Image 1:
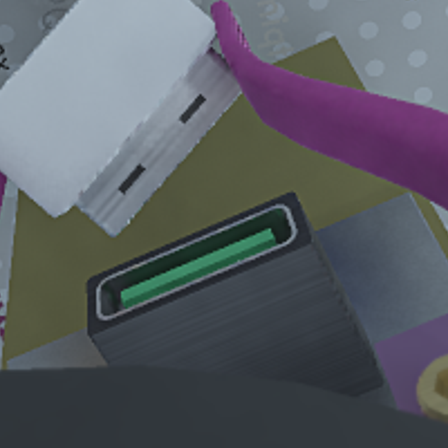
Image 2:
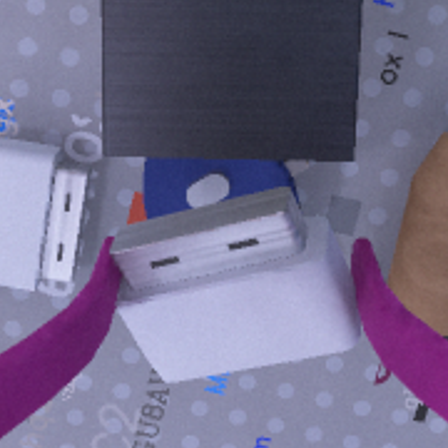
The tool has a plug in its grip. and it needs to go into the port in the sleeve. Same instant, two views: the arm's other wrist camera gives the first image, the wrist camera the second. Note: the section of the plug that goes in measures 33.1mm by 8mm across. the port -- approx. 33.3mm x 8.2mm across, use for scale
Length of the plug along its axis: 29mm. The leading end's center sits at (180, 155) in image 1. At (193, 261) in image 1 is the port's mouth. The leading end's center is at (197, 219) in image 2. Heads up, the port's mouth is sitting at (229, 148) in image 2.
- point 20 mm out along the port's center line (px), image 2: (226, 267)
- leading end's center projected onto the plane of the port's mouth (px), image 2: (198, 137)
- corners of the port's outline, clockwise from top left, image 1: (99, 283), (283, 205), (294, 238), (100, 319)

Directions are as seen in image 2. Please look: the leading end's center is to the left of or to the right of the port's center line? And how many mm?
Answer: 4.9 mm left

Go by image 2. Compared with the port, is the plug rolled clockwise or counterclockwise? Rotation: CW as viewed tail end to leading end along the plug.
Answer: counterclockwise

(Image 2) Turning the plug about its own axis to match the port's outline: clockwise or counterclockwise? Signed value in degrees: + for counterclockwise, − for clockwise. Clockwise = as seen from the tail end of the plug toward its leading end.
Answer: -12

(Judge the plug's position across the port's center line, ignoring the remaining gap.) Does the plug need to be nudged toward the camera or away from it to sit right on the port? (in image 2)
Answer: Toward it

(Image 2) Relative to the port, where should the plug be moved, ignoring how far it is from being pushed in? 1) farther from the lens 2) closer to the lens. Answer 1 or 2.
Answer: 2
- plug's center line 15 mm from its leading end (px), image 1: (110, 94)
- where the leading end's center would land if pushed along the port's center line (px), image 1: (216, 221)

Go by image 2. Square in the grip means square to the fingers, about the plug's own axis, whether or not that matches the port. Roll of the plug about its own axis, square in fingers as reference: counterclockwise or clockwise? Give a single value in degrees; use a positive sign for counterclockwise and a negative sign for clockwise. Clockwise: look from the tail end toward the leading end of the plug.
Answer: 9

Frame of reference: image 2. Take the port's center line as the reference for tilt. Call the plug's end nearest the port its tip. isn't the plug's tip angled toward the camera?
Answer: yes

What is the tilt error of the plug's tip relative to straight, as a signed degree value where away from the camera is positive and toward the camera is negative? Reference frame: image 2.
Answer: -15°
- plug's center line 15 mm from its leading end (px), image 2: (231, 284)
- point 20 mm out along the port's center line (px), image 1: (139, 167)
